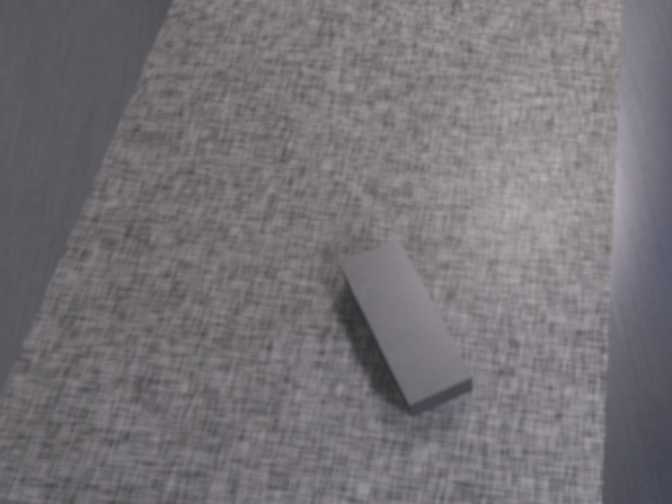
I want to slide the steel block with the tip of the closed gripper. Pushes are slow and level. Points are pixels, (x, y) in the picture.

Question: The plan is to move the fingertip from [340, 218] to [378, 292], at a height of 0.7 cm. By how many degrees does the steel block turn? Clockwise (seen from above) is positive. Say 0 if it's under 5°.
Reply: 0
